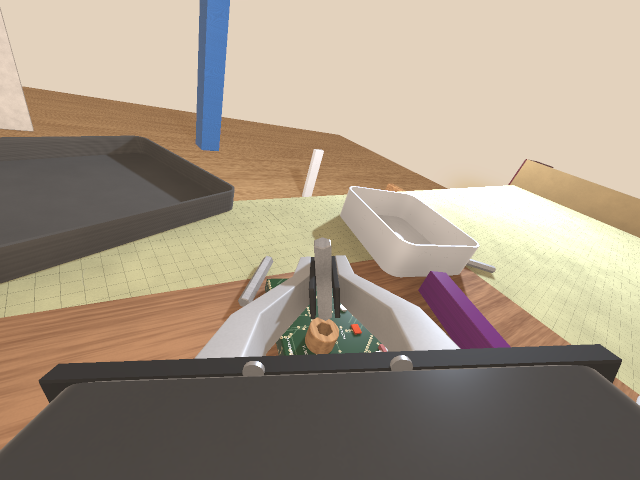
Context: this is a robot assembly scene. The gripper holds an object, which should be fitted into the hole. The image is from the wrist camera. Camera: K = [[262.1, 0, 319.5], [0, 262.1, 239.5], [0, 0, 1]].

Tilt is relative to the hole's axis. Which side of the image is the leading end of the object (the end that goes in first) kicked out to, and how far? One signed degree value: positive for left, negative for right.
-15°
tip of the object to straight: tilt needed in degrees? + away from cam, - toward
-12°
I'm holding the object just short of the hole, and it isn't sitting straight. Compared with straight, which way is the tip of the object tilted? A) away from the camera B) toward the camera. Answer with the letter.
A
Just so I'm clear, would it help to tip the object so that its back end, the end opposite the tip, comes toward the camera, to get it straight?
No
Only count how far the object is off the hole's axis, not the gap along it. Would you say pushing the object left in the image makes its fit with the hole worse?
Yes
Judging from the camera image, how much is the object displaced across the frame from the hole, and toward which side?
2.9 mm toward the left
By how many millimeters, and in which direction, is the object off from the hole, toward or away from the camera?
2.9 mm away from the camera
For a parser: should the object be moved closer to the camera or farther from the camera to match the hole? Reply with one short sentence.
It should be moved closer to the camera.
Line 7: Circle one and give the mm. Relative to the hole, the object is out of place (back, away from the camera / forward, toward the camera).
Back, away from the camera, 2.9 mm
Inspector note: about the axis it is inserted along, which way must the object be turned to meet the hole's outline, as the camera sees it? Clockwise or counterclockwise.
counterclockwise
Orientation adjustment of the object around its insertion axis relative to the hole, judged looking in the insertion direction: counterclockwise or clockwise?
counterclockwise
